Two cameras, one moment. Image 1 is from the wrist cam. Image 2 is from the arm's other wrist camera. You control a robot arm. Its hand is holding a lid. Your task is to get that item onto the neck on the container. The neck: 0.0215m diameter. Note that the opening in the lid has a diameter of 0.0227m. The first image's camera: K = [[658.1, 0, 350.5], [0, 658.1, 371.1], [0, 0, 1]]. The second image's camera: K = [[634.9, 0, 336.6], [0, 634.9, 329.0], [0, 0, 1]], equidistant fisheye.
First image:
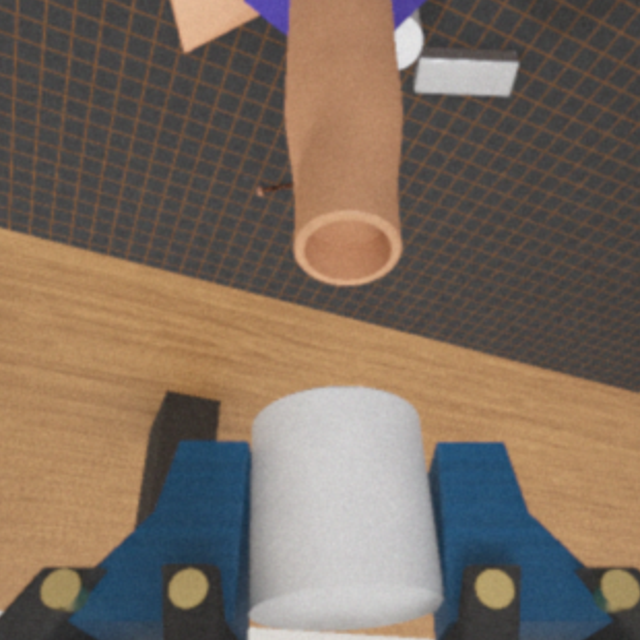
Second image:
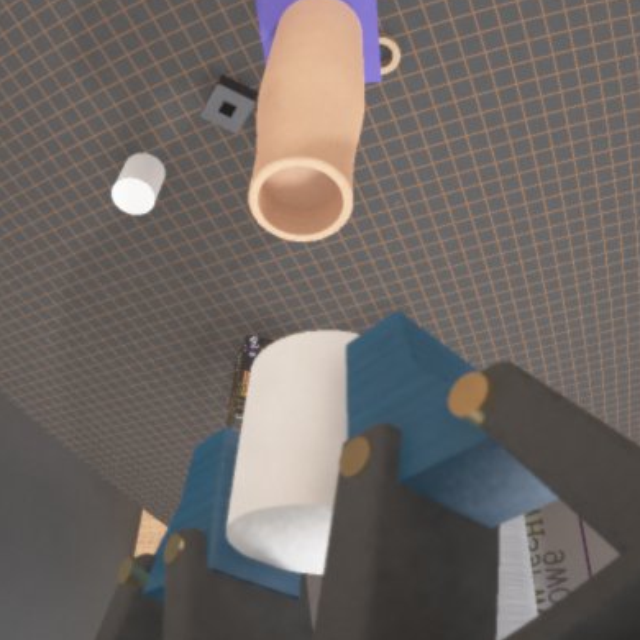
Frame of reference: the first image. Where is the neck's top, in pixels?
(347, 251)
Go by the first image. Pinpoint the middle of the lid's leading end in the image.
(335, 428)
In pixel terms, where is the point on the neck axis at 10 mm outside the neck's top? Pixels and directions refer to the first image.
(349, 290)
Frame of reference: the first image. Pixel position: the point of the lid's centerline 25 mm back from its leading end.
(346, 593)
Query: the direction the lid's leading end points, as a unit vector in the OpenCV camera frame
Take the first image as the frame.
[-0.07, -0.84, 0.53]
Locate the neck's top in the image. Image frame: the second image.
(300, 202)
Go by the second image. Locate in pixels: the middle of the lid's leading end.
(332, 382)
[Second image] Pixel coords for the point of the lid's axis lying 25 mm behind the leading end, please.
(322, 529)
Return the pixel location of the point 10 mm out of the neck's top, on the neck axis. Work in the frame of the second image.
(297, 232)
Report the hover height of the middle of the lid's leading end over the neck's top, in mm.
43.5 mm
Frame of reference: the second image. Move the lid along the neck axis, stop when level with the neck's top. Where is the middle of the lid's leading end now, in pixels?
(337, 215)
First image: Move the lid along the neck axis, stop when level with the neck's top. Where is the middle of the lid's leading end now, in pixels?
(333, 224)
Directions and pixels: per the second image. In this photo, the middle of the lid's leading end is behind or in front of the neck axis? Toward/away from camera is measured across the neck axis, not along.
behind
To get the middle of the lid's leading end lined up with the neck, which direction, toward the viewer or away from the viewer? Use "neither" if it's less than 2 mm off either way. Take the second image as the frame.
toward
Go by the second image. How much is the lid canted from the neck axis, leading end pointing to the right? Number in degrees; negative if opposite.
2
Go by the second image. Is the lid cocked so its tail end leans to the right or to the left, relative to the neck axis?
left
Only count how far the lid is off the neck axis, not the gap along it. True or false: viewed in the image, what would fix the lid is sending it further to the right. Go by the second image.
False
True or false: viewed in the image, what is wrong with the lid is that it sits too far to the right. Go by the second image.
True
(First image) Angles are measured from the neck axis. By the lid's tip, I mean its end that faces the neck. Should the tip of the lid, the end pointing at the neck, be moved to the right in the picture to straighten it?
Yes
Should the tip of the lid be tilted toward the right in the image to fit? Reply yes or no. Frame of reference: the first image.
yes
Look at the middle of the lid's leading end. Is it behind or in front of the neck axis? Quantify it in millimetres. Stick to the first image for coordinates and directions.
in front, 7.6 mm
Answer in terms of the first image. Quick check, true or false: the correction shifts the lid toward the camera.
False
